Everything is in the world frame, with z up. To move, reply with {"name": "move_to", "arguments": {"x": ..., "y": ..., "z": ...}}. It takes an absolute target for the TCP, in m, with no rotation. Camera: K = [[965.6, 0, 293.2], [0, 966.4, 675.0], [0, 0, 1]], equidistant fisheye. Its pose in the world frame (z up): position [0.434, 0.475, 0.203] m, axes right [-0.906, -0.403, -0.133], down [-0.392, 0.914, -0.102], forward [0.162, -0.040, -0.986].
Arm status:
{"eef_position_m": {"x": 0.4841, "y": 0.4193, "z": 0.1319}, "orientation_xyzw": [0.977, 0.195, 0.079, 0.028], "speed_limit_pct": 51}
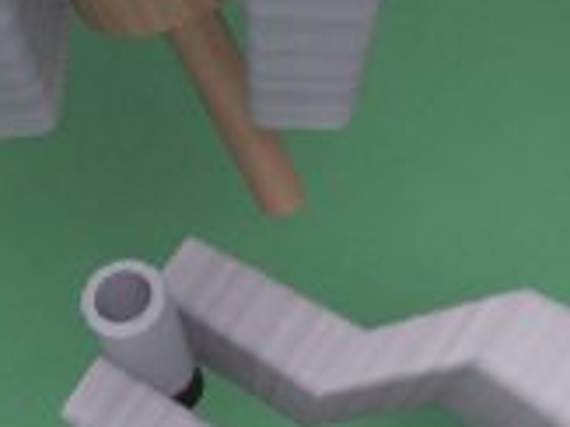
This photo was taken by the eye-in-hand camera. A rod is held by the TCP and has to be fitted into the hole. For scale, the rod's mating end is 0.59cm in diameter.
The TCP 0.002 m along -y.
{"name": "move_to", "arguments": {"x": 0.4841, "y": 0.4173, "z": 0.1319}}
